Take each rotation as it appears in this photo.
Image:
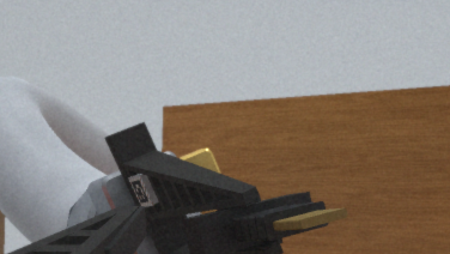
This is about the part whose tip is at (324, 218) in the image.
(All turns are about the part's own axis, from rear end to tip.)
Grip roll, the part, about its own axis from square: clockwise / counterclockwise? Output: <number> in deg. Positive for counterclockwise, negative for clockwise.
-13

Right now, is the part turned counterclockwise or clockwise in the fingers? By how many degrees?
Clockwise, 13 degrees
